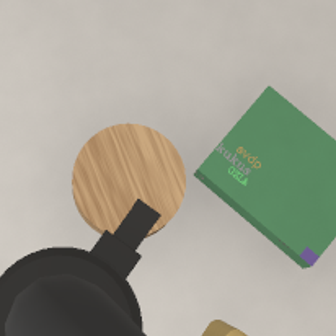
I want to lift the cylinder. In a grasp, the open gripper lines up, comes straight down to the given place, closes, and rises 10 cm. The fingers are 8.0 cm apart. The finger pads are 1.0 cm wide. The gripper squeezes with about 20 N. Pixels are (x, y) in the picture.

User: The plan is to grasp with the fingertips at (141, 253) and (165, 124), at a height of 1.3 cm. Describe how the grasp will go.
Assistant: It's held firmly, and lifts cleanly.
